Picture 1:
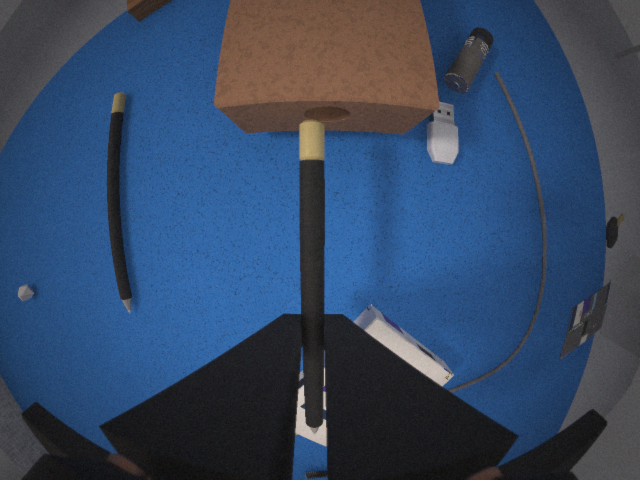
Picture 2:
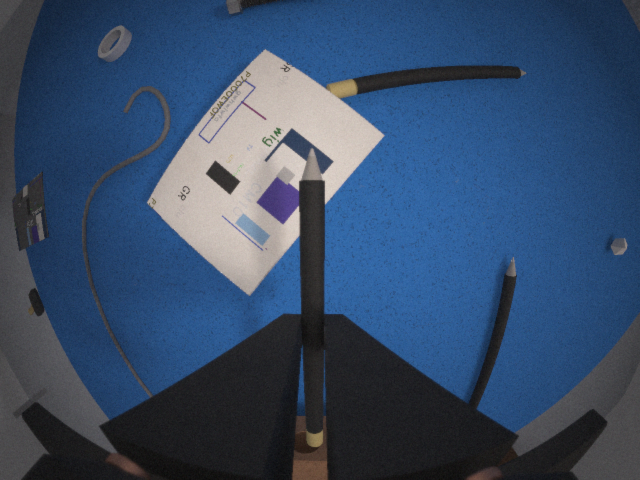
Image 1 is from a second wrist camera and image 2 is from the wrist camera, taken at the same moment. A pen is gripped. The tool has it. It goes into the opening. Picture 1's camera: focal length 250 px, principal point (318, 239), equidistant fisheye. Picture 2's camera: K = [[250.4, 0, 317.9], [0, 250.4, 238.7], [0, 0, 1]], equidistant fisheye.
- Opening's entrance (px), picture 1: (327, 114)
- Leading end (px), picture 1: (312, 122)
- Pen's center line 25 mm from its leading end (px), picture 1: (312, 197)
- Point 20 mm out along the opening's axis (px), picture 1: (327, 171)
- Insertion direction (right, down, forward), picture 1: [0.00, -0.99, -0.15]
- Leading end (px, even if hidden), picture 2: (314, 441)
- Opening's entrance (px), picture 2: (305, 442)
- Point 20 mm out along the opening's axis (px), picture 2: (303, 420)
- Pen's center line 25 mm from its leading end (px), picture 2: (314, 413)
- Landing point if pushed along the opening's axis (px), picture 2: (314, 445)
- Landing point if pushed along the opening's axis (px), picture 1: (312, 112)

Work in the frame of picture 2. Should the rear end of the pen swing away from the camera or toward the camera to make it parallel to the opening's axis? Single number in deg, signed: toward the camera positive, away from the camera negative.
0

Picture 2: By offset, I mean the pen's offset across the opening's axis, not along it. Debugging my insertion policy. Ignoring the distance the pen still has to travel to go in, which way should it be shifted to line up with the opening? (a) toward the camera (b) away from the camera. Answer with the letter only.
b

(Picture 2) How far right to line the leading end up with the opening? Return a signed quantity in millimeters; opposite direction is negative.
-4.9

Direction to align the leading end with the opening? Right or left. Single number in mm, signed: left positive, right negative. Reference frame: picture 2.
4.9

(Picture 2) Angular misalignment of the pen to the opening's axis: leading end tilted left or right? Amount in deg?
0°

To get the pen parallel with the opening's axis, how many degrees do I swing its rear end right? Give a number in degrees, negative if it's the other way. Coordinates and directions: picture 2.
0

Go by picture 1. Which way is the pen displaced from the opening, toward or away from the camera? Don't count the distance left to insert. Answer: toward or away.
toward

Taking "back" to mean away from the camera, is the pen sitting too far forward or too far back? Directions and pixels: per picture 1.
too far forward

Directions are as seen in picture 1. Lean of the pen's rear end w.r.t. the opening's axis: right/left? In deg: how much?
0°
